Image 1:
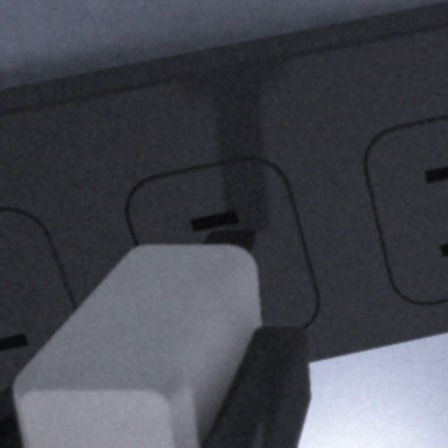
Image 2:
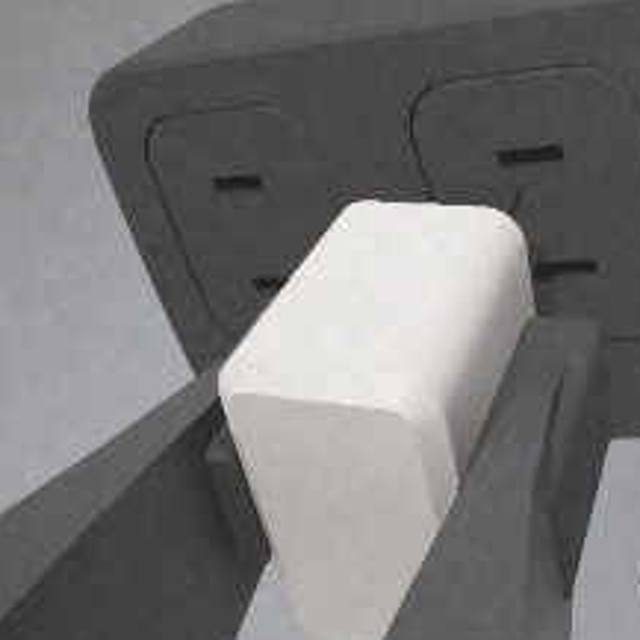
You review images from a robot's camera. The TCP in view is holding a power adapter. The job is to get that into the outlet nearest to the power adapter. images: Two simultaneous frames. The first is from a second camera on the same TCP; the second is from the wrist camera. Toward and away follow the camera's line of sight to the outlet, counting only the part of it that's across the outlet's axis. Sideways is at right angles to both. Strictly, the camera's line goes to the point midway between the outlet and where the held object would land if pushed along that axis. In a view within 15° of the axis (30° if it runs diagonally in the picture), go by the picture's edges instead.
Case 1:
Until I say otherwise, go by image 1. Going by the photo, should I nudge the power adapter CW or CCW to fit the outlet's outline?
Nudge it 10° CCW.

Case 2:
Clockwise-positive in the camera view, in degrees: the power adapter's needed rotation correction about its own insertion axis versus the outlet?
-10°

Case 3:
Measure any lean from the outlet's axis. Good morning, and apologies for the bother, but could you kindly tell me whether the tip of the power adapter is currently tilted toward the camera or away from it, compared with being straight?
Toward

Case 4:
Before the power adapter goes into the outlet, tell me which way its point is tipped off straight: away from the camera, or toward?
Toward

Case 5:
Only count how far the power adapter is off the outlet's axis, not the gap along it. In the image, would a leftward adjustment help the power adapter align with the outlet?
Yes

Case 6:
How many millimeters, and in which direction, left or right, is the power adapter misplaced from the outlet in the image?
3 mm, right

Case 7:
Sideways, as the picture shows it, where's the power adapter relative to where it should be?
Too far right

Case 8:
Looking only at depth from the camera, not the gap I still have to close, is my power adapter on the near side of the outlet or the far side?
It's on the near side.

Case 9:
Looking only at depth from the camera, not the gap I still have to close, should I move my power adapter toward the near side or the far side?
Toward the far side.

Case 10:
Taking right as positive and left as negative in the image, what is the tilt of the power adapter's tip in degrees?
5°
